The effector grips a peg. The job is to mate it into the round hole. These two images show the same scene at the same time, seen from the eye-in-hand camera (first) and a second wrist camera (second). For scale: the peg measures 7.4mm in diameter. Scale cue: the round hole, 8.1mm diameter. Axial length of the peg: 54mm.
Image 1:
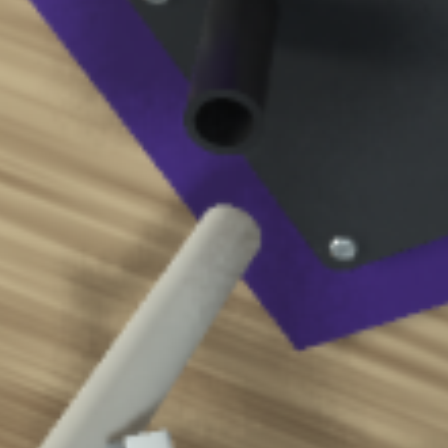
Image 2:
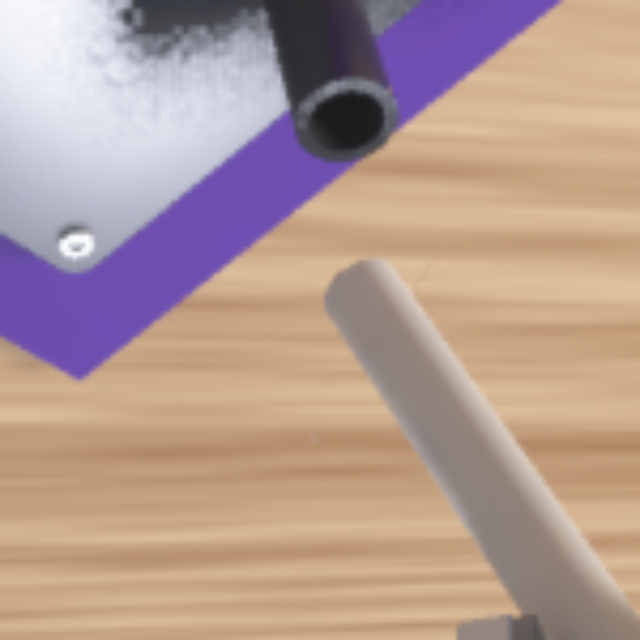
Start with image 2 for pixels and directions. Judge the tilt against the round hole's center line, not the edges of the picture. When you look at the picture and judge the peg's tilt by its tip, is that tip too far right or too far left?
The tip is too far left.
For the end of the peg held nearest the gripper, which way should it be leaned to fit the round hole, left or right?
left
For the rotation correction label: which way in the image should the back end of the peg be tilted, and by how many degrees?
Left, 15°
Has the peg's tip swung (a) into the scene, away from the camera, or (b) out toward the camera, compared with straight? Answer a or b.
b
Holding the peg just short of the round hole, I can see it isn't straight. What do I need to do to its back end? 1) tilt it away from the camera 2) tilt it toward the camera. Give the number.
2
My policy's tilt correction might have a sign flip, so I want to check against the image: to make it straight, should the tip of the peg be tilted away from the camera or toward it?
The tip should be tilted away from the camera.
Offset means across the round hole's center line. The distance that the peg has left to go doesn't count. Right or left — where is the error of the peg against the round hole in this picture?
Left
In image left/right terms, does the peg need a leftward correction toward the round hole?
No
